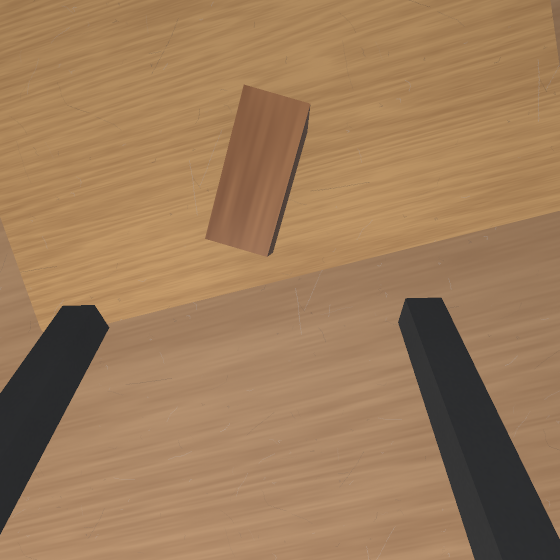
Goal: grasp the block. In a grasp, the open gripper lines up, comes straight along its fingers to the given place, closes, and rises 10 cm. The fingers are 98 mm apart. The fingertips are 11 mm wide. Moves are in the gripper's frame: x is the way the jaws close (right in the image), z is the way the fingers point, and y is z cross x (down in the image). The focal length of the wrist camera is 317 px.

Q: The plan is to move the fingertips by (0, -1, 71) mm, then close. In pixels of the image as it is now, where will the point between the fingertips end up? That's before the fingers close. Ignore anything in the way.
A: (261, 201)

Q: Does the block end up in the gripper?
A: Yes
